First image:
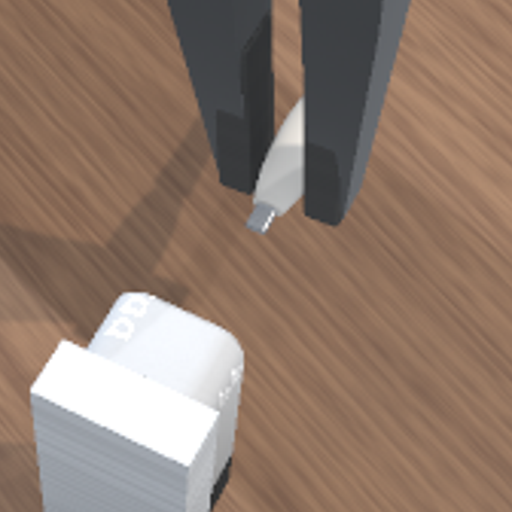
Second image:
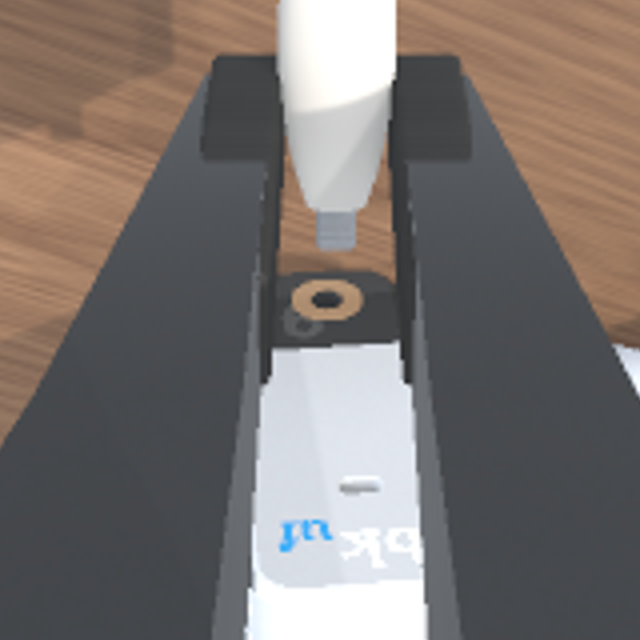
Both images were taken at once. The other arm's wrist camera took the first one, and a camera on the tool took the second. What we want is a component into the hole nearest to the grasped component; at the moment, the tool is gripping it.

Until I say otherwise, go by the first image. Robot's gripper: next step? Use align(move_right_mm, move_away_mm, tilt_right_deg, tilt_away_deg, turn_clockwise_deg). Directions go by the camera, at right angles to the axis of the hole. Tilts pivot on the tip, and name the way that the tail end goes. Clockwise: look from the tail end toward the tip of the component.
align(1.8, -3.0, 0, 2, -5)
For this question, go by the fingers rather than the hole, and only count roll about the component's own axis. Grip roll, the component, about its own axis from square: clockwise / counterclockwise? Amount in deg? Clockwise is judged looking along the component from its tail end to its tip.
Hard to tell from this view: somewhere between 12° clockwise and 23° counterclockwise. I'd look again from closer, or from another side.
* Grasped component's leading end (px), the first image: (255, 229)
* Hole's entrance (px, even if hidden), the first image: (191, 357)
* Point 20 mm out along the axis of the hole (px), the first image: (243, 269)
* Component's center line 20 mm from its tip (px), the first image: (302, 148)
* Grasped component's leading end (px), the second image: (336, 245)
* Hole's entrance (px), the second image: (359, 485)
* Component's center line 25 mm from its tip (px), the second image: (337, 26)
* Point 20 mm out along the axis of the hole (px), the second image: (361, 337)
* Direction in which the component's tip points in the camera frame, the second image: [0.00, 0.87, 0.50]
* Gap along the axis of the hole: 30 mm
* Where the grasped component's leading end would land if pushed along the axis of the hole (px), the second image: (335, 471)
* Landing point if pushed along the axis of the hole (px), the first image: (178, 358)
